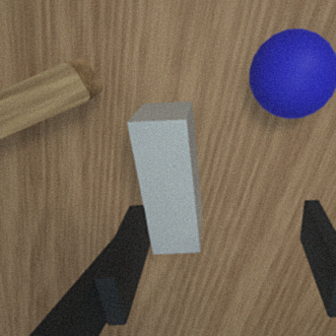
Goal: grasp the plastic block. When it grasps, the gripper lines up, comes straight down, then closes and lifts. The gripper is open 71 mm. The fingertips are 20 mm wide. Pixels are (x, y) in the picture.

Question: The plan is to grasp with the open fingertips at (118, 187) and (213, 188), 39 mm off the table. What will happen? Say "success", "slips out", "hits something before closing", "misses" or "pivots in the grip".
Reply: success
